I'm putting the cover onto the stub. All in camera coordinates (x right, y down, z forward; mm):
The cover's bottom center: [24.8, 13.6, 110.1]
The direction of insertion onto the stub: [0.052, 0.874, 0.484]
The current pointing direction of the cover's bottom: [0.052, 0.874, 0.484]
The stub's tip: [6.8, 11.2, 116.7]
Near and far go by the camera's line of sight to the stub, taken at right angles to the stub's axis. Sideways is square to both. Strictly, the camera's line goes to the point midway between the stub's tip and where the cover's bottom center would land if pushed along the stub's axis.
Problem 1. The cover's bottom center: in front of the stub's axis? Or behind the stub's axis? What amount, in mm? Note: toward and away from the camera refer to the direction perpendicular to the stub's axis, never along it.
In front, 4 mm

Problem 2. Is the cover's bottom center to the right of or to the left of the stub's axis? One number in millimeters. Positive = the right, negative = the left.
19

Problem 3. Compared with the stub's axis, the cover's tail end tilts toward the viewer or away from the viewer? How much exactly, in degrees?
0 deg
